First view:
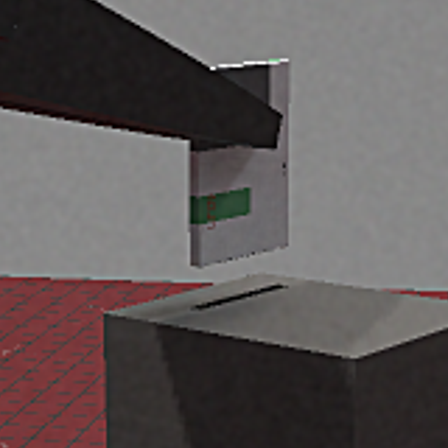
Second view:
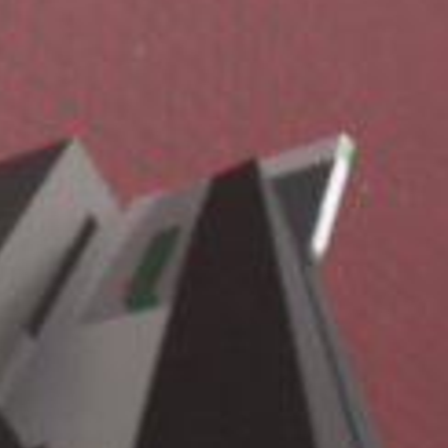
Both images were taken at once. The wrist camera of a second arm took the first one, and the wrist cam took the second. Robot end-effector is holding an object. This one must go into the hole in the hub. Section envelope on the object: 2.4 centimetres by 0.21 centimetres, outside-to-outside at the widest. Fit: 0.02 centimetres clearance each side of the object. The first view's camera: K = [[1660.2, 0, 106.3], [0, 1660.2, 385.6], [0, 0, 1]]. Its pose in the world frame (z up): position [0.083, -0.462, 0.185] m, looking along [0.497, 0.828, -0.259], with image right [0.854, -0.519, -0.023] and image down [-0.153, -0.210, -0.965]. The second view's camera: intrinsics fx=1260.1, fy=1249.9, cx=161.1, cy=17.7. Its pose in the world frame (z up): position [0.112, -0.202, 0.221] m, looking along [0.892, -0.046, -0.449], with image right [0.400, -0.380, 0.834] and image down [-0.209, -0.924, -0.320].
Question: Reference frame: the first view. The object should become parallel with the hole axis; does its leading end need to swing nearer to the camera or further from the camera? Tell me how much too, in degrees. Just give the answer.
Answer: 0 deg
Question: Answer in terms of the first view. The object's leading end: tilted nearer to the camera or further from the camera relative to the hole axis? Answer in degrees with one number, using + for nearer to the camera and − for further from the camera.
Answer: 0
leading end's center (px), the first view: [240, 256]
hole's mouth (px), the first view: [239, 296]
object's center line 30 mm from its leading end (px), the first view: [240, 76]
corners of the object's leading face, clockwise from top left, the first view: [190, 266], [278, 245], [288, 246], [199, 267]
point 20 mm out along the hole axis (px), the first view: [239, 179]
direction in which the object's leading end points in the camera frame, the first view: [0.02, 0.97, 0.26]
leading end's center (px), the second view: [108, 259]
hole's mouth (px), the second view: [64, 272]
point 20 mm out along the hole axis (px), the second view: [194, 235]
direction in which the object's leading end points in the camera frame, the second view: [-0.83, 0.32, 0.45]
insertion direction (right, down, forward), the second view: [-0.83, 0.32, 0.45]
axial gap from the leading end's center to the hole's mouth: 7.0 mm
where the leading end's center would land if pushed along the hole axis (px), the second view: [64, 271]
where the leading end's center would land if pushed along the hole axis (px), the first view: [240, 296]
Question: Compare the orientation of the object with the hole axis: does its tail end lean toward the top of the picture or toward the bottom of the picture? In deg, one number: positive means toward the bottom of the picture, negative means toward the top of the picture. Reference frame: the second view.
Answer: 0
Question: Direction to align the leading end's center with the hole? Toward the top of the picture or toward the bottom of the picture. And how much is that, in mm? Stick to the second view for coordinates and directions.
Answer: down, 0.1 mm
